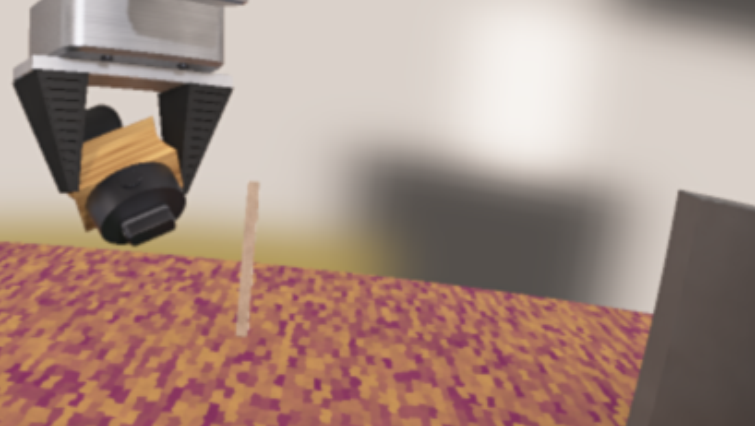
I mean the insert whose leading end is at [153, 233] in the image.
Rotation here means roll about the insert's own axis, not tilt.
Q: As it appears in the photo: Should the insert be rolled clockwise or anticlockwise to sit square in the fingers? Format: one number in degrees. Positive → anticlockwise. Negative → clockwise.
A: -30
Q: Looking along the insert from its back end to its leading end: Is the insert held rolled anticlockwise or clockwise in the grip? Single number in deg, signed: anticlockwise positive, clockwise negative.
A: -30
